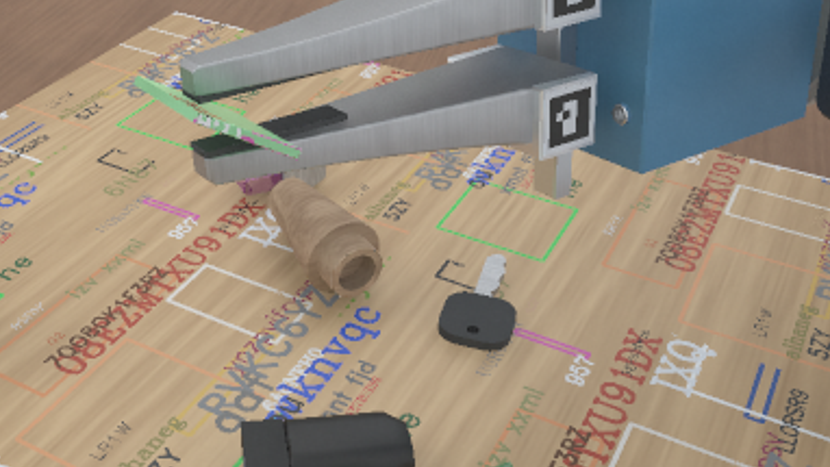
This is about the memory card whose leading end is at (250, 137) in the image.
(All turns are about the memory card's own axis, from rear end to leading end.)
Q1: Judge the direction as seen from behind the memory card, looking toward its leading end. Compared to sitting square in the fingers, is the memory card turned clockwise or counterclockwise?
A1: Counterclockwise

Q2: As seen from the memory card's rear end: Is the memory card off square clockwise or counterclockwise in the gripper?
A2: Counterclockwise

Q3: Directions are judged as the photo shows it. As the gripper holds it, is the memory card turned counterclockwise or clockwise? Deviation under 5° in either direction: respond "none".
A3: Clockwise
